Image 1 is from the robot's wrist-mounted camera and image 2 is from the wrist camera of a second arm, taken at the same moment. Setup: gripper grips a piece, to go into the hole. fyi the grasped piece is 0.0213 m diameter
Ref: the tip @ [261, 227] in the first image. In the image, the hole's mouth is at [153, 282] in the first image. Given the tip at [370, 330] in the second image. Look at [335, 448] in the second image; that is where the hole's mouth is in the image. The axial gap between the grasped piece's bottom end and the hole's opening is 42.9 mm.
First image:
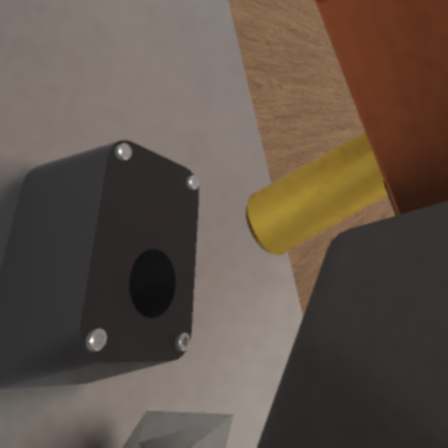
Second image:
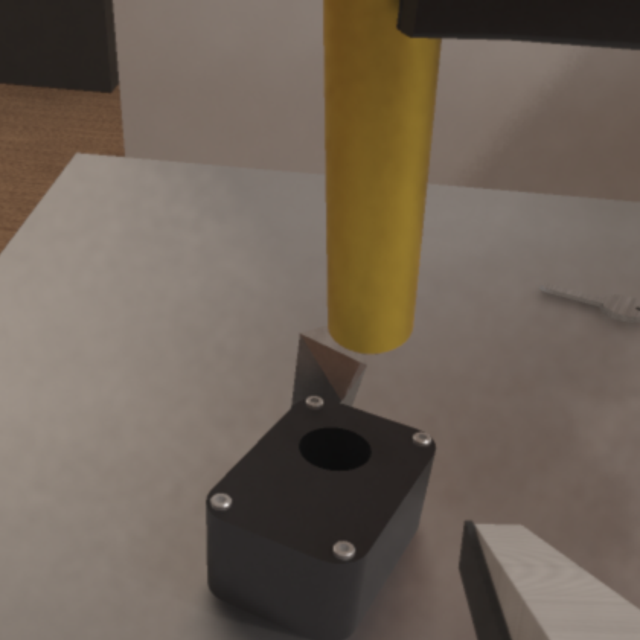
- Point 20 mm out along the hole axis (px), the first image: [209, 267]
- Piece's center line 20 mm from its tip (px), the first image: [317, 195]
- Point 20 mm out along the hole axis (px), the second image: [342, 390]
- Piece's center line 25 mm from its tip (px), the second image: [373, 243]
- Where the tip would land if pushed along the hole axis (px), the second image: [351, 466]
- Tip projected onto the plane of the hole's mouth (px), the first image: [138, 261]

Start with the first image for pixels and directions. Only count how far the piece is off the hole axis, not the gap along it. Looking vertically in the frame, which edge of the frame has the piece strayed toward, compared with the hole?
The top edge

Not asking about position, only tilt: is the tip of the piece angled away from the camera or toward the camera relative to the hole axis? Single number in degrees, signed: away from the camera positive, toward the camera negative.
-4.1

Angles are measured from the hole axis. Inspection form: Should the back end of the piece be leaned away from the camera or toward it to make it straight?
The back end should be leaned 4.1° toward the camera.

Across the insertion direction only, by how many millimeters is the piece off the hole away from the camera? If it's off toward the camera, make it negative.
-5.6 mm

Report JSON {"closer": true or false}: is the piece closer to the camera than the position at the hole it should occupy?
{"closer": true}

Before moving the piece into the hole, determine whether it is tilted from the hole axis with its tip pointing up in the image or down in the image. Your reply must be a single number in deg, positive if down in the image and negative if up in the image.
13.4

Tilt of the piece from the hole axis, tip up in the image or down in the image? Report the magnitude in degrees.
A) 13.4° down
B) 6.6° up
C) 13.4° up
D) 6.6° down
A

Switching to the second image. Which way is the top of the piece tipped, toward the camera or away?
toward

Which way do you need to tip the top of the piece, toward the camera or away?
away

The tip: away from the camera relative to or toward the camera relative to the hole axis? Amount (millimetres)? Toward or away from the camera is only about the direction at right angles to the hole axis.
Toward, 7.8 mm
